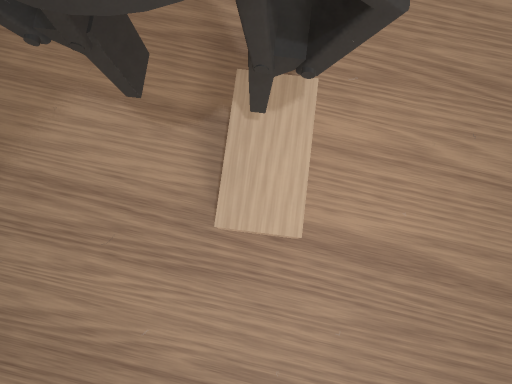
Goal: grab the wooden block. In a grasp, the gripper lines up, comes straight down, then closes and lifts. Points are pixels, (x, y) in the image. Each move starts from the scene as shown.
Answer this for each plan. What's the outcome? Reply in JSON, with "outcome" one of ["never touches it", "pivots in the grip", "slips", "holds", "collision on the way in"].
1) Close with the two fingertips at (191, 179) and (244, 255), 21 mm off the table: {"outcome": "slips"}
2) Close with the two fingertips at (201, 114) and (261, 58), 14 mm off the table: {"outcome": "slips"}
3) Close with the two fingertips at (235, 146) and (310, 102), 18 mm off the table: {"outcome": "collision on the way in"}
